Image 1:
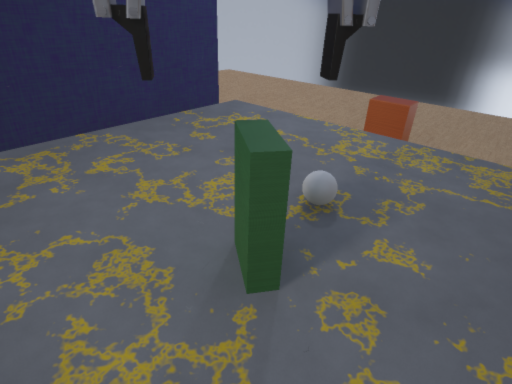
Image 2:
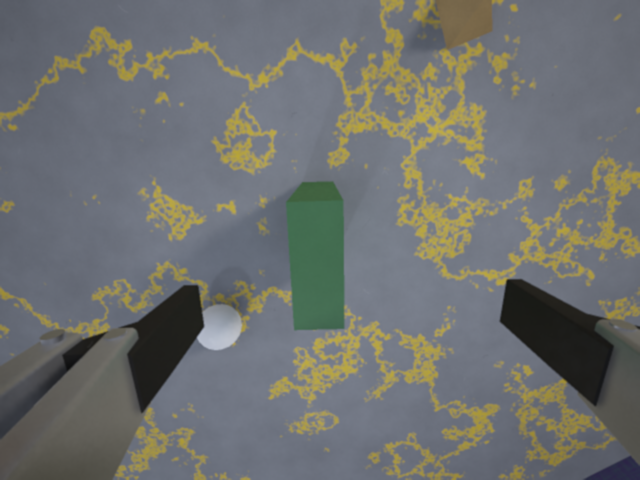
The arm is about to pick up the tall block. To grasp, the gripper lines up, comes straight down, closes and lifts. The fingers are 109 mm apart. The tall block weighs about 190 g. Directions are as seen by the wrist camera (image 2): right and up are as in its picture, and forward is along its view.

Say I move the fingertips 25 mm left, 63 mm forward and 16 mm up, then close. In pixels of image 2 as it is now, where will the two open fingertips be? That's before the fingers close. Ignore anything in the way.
[203, 254] and [390, 251]

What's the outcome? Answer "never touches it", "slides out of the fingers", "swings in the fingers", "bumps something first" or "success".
success
